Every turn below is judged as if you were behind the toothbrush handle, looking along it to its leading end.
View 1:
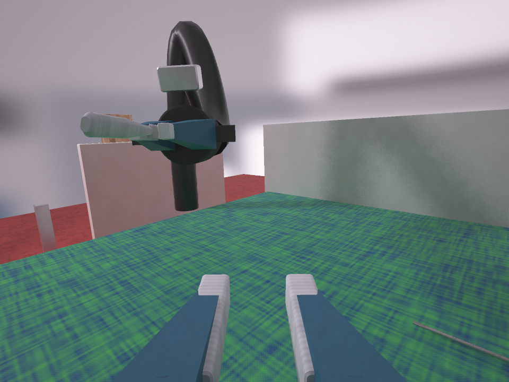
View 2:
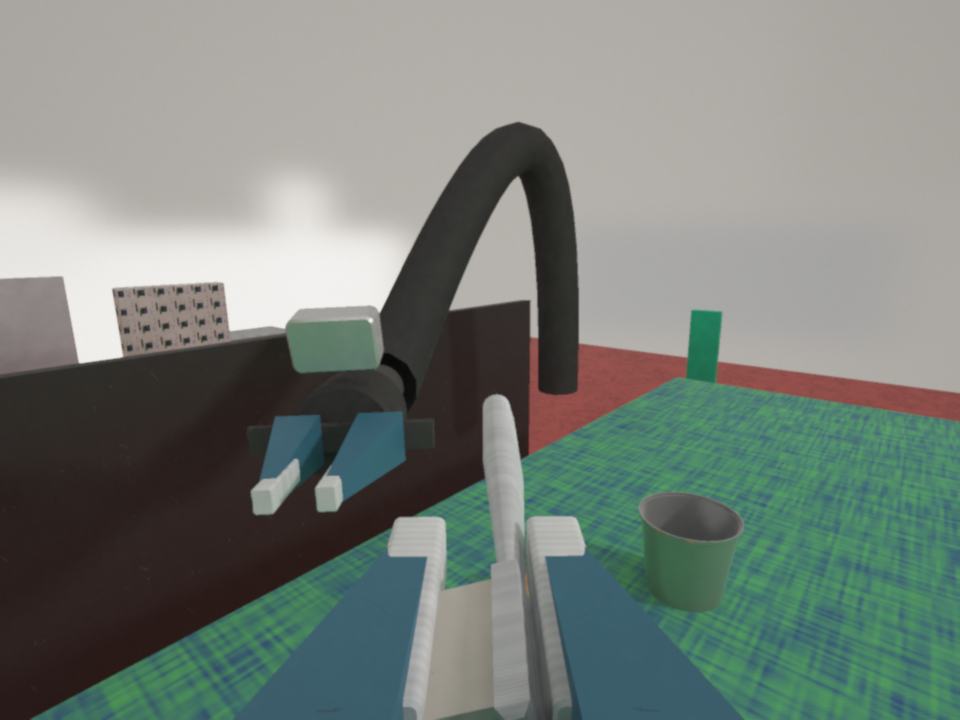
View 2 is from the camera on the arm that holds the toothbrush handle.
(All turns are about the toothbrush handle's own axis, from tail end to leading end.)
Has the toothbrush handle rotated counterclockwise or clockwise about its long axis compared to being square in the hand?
Counterclockwise

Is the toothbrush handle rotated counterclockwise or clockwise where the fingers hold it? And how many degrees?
15° counterclockwise

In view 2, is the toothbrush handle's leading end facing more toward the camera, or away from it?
Away
